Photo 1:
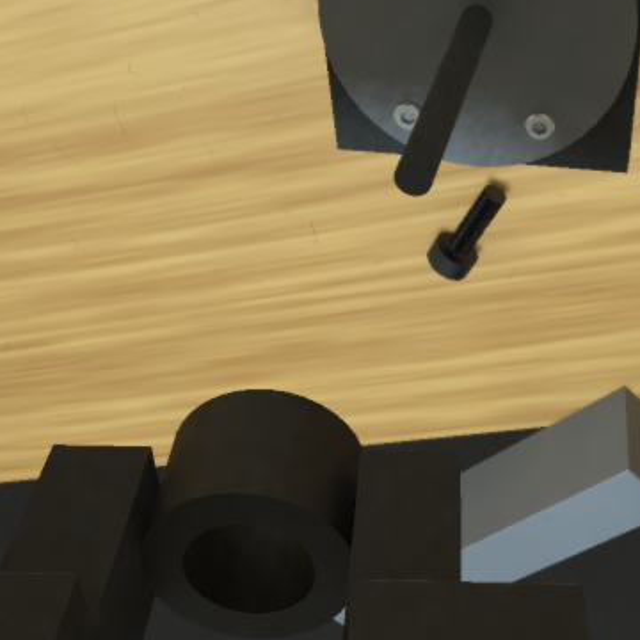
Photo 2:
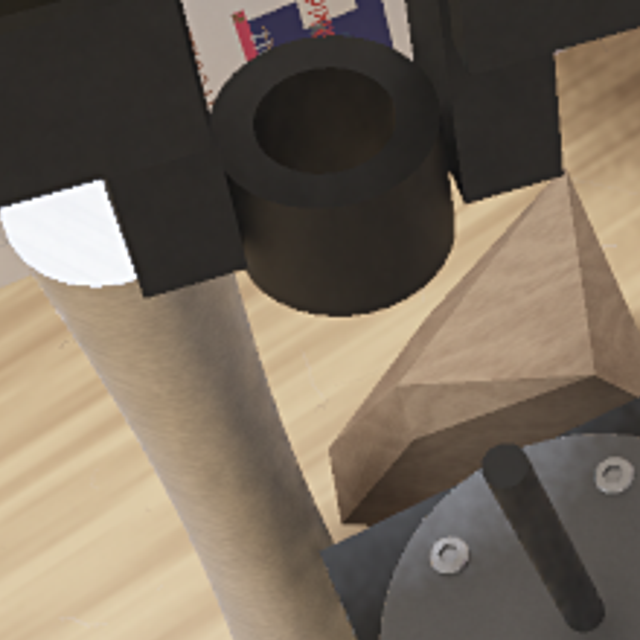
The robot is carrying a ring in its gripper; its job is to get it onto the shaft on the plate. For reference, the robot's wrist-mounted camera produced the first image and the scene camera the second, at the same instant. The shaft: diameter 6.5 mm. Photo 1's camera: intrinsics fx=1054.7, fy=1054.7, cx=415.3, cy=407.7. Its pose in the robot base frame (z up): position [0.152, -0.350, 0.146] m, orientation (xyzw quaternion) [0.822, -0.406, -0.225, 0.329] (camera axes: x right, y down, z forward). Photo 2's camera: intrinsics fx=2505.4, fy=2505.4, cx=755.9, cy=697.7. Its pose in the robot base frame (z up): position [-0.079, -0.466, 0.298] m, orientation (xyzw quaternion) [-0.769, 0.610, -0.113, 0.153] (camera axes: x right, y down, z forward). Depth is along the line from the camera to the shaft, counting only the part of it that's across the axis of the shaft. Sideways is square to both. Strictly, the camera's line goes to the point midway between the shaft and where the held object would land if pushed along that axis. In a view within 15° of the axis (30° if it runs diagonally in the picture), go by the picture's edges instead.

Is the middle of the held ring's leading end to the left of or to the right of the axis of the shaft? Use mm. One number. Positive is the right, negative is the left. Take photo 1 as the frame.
-3.3
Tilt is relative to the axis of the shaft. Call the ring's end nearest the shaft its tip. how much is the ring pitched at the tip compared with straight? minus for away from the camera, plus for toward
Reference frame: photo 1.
-11°
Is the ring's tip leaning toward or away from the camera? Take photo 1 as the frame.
It's leaning away from the camera.
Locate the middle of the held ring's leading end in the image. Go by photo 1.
(270, 463)
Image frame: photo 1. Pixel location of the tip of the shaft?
(412, 179)
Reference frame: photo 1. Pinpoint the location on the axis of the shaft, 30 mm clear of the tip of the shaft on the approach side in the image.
(365, 297)
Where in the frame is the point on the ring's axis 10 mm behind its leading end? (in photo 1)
(258, 521)
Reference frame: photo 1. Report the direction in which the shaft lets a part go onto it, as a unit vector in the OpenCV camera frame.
[0.23, -0.71, 0.66]
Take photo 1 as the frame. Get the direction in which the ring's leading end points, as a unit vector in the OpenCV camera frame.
[0.03, -0.64, 0.77]
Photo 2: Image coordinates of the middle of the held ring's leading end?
(346, 232)
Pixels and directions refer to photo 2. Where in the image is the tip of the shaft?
(504, 465)
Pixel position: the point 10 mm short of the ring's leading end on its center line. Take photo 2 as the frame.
(334, 169)
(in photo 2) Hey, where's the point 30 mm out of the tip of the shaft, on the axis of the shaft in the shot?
(450, 364)
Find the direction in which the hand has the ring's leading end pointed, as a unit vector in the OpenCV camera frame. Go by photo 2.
[-0.01, 0.50, 0.86]
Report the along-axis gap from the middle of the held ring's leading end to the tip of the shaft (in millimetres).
63.5
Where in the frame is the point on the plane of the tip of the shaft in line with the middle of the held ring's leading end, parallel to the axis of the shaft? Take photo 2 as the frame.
(480, 468)
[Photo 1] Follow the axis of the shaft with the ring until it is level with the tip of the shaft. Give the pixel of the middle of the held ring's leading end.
(394, 172)
